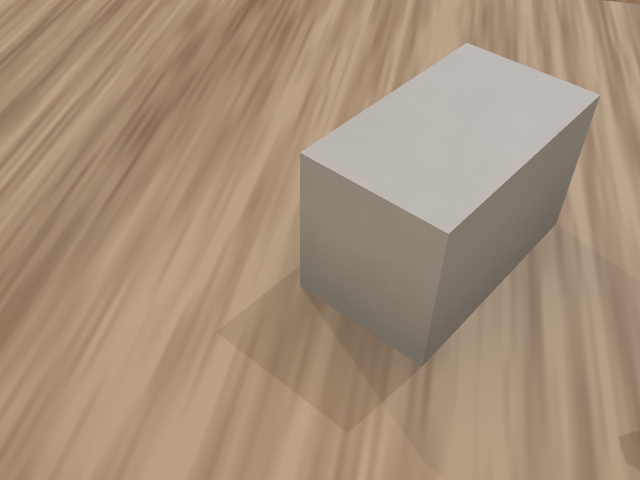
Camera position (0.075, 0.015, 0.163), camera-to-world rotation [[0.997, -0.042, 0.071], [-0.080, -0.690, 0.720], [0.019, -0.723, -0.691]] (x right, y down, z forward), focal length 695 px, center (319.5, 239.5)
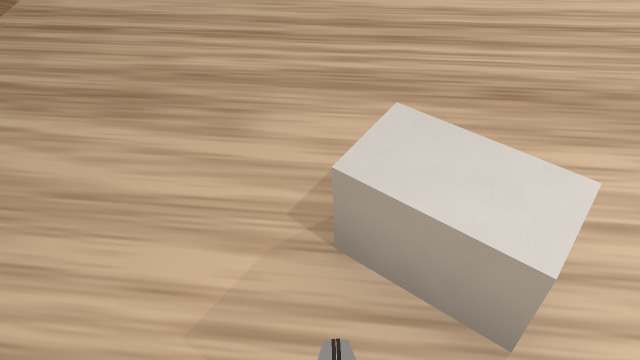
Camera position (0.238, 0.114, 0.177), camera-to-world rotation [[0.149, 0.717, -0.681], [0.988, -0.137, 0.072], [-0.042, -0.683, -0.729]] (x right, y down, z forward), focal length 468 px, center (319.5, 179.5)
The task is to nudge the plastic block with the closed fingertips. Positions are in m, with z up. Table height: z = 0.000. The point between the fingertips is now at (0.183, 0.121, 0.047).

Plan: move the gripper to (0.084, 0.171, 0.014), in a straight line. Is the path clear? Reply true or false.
false
